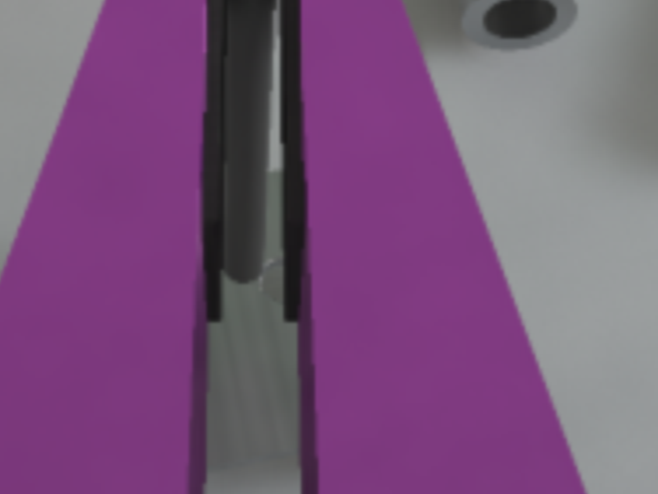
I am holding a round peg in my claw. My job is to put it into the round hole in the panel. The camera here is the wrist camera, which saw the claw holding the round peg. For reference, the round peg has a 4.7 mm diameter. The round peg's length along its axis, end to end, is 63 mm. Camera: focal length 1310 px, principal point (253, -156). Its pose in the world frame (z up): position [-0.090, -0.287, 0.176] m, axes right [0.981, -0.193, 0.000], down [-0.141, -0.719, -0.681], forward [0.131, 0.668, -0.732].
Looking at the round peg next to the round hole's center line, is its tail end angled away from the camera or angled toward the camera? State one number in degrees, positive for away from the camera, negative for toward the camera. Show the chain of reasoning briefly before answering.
Tip at (243, 265)
30 mm back along its center line: (248, 84)
If it were straight, that would be at (241, 125)
The difference has a component of 43.2 px away from the camera
At about 8.94 px/mm, that's 43.2 / 8.94 = 4.8 mm
Its tail end leans asin(4.8 / 30) = 9° that way, so its tip points toward the camera
=> 9
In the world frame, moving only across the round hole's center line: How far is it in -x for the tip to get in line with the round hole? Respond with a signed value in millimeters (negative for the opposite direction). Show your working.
Move right ≈ 4.5 mm, along [0.98, -0.21, 0.00]
Move away from the camera ≈ 3.8 mm, along [0.21, 0.98, 0.00]
x: 4.5 × 0.98 + 3.8 × 0.21 = 5.2 mm
=> -5.2
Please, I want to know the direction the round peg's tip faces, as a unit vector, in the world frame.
[-0.05, -0.15, -0.99]
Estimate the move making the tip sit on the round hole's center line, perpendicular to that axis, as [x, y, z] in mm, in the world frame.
[5.2, 2.8, 0.0]
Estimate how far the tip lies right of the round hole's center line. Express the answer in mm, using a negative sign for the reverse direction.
-4.5
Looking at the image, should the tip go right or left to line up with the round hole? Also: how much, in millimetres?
4.5 mm right
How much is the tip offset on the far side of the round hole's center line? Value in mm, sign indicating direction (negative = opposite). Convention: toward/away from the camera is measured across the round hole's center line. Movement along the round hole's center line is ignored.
-3.8
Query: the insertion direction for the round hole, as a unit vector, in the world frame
[0.00, 0.00, -1.00]
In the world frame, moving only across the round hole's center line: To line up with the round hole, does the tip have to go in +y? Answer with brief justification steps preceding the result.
Move right ≈ 4.5 mm, along [0.98, -0.21, 0.00]
Move away from the camera ≈ 3.8 mm, along [0.21, 0.98, 0.00]
y: 4.5 × -0.21 + 3.8 × 0.98 = 2.8 mm
=> yes
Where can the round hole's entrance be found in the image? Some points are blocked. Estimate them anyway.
(282, 279)
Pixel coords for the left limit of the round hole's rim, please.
(260, 279)
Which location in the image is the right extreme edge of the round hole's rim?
(303, 279)
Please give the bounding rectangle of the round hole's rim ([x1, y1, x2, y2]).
[260, 258, 303, 300]
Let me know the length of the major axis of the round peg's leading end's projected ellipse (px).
42
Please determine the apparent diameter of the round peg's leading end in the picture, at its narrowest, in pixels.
36
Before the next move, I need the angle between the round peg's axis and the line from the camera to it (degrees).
34
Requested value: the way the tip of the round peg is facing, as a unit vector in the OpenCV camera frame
[-0.02, 0.79, 0.61]
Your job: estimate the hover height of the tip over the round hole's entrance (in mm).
11.8
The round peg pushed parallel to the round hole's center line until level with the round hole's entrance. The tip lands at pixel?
(244, 309)
